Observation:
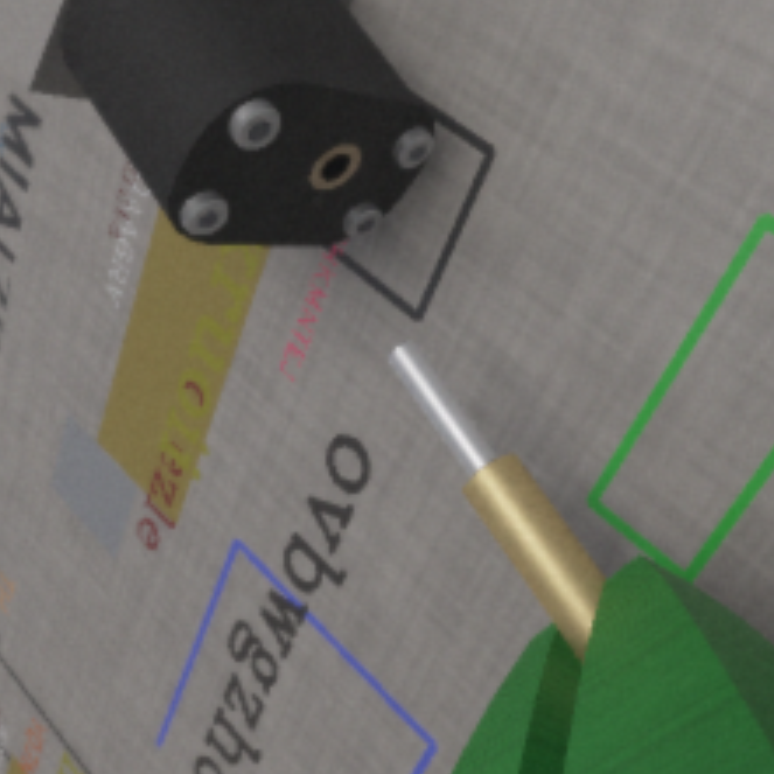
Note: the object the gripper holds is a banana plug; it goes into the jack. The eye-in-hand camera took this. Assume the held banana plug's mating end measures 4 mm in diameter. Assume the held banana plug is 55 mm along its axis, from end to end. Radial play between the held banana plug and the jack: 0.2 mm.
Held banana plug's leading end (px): [400, 348]
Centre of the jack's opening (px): [335, 167]
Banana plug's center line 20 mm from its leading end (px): [499, 487]
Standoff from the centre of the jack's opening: 23.5 mm
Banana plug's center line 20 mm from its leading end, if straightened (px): [499, 487]
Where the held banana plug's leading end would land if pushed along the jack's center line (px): [293, 198]
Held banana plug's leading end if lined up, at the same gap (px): [444, 316]
